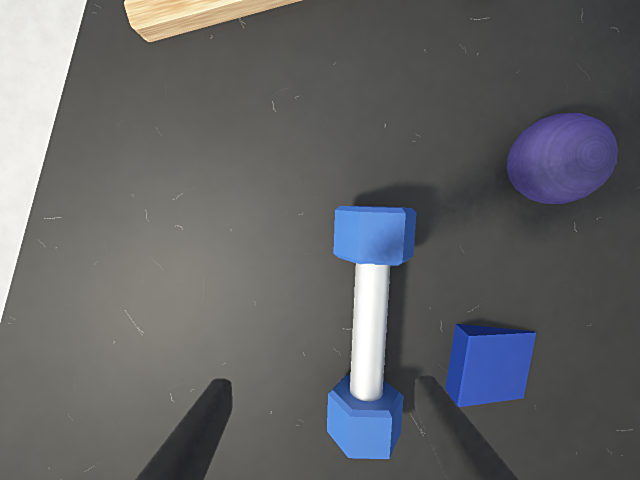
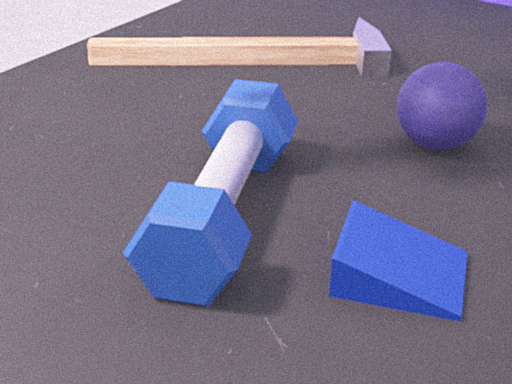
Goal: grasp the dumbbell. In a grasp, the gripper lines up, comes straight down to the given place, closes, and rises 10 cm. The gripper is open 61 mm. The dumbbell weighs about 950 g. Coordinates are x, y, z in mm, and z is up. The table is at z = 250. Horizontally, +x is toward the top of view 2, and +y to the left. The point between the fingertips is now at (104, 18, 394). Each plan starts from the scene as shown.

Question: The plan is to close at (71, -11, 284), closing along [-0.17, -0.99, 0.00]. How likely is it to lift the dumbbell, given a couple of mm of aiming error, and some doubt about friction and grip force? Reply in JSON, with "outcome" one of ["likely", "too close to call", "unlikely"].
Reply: {"outcome": "unlikely"}

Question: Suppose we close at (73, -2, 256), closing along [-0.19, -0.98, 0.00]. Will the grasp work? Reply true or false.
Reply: true

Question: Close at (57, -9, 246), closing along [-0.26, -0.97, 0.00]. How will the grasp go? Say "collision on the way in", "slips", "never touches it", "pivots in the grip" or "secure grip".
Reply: collision on the way in

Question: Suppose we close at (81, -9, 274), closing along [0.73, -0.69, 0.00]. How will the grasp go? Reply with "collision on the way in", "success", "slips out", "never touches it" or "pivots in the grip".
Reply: collision on the way in

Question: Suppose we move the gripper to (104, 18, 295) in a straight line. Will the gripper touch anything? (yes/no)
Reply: no

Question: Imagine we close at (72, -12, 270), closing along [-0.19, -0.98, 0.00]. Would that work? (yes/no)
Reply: yes

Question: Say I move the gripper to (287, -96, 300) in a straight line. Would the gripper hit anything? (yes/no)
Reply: no

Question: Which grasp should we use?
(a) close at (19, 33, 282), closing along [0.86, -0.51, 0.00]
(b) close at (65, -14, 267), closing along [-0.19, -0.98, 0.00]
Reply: (b)
